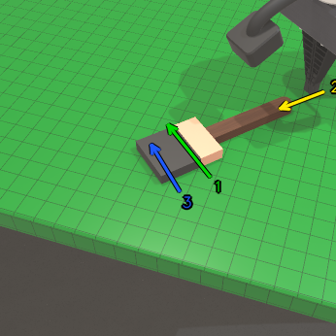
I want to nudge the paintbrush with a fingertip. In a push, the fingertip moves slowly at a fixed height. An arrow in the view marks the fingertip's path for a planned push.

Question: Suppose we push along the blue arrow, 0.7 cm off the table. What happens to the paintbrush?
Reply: It slides, and turns clockwise by about 25° (seen from above).
